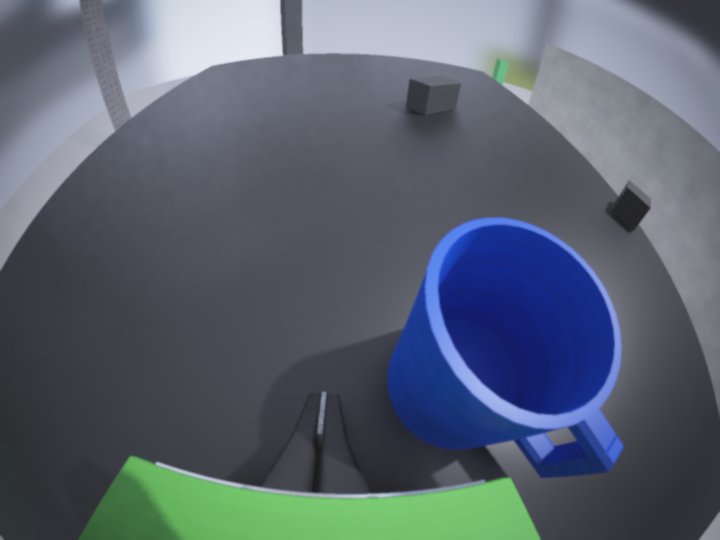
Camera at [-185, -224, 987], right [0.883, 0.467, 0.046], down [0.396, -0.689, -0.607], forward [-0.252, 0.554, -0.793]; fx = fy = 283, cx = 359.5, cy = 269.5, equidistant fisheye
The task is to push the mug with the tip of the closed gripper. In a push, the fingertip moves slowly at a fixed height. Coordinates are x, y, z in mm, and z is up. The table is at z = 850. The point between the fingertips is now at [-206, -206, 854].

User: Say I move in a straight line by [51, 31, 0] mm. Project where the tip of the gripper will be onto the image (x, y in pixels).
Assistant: [449, 389]

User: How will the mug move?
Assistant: It slides along with almost no turn.

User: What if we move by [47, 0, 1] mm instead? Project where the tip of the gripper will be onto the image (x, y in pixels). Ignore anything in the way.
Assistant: [417, 444]

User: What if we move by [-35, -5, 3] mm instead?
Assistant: [257, 368]

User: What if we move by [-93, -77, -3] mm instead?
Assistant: [120, 408]
